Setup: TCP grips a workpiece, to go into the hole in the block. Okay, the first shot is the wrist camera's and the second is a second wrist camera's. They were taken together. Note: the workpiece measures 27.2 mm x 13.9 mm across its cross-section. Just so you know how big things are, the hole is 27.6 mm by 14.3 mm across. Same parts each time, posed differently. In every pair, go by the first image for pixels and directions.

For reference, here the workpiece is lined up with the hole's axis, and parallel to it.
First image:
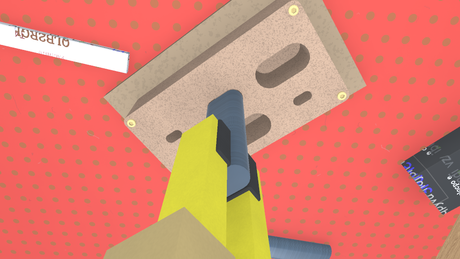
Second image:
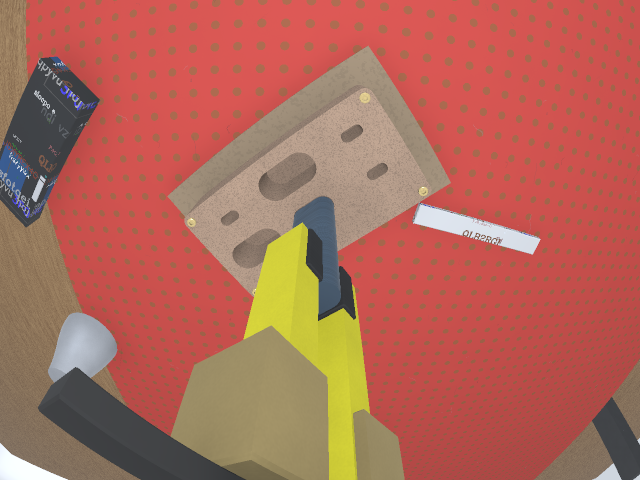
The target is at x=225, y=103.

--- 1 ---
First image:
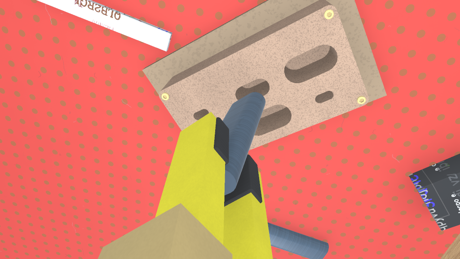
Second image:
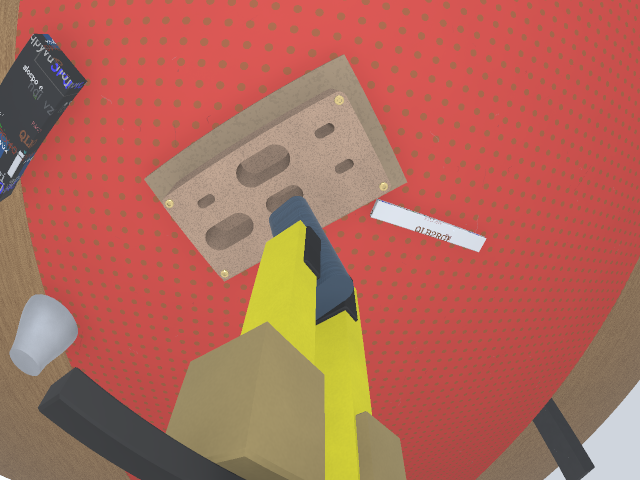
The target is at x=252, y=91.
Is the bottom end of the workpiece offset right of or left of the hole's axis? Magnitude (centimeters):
Left, 0.18 cm

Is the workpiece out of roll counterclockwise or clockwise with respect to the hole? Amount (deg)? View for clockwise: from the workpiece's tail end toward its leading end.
Counterclockwise, 8°

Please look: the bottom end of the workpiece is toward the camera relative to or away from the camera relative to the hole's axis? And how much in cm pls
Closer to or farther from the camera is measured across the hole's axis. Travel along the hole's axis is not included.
Away, 0.12 cm

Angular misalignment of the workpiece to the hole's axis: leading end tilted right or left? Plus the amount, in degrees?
Right, 7°

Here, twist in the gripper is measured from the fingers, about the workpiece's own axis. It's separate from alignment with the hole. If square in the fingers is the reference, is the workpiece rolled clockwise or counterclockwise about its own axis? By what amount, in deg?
Counterclockwise, 2°

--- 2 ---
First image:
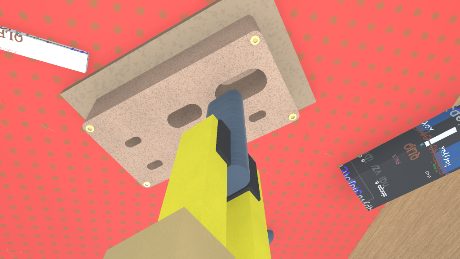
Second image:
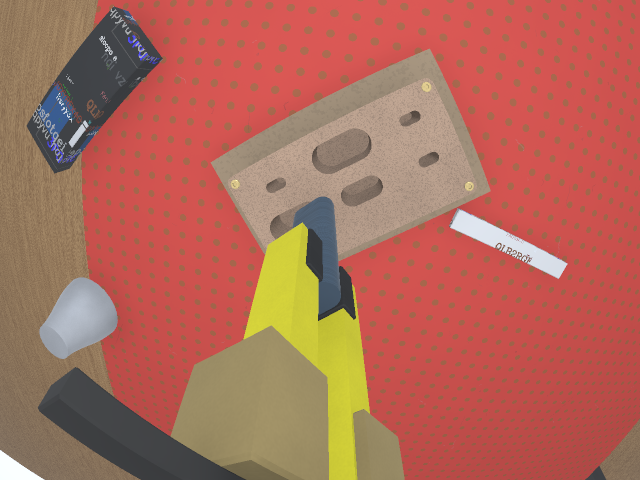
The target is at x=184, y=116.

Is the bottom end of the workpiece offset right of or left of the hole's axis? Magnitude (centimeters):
Right, 2.90 cm

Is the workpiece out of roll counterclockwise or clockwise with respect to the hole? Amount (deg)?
Counterclockwise, 7°

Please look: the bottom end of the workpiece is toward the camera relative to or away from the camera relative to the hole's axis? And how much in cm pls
Toward, 1.37 cm

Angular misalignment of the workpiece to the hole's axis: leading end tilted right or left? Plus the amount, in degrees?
Right, 5°

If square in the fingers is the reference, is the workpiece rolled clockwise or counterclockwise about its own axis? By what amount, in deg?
0°

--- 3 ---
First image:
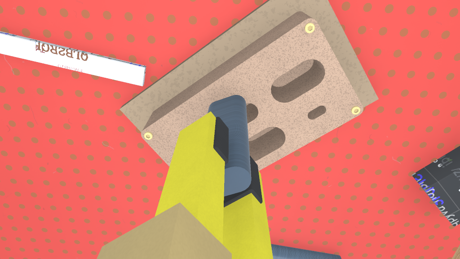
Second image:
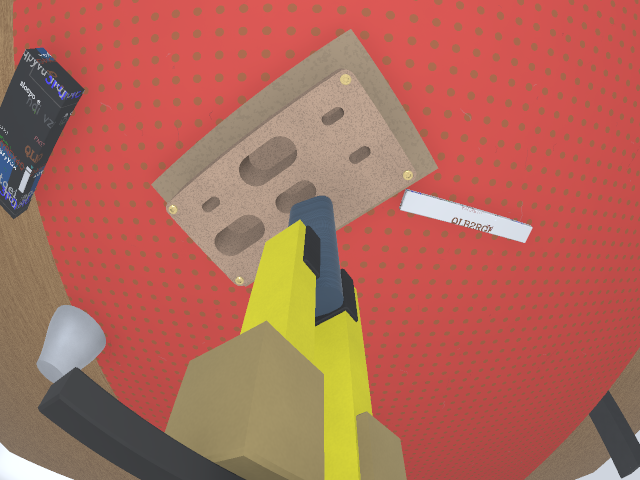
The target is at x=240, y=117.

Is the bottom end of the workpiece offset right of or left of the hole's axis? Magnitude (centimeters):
Left, 0.94 cm

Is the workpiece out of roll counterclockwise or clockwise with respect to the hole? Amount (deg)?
Clockwise, 15°

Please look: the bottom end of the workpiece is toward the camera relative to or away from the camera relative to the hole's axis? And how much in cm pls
Toward, 0.80 cm

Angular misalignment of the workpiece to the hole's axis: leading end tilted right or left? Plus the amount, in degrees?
Right, 1°

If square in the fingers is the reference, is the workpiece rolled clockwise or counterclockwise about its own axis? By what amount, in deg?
Clockwise, 15°

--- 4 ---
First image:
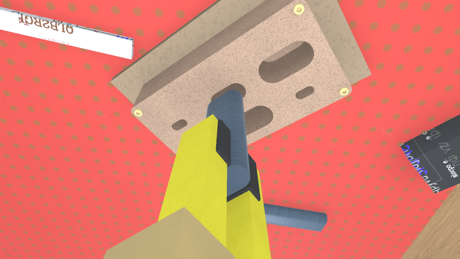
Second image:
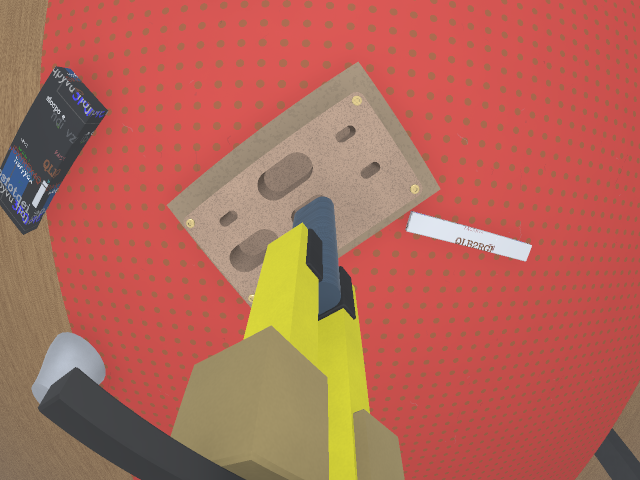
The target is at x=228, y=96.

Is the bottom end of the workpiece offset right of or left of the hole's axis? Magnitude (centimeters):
Left, 0.20 cm

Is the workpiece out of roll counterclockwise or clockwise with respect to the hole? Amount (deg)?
0°

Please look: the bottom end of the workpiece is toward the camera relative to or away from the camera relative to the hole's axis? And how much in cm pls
Away, 0.13 cm

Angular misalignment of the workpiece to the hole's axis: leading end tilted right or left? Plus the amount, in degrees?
Left, 1°

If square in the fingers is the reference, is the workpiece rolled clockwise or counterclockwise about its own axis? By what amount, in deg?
0°
